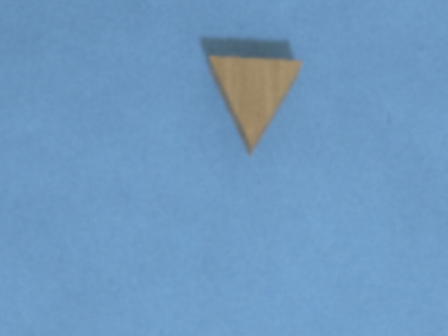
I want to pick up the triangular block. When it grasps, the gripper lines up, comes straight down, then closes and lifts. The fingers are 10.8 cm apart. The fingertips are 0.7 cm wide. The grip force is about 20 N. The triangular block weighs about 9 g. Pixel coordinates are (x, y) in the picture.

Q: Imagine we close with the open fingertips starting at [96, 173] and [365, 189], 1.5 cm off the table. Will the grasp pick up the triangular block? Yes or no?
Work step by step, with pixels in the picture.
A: Way in: clear.
Between the pads: nothing. They close 1.0 cm to the side of it.
Answer: No
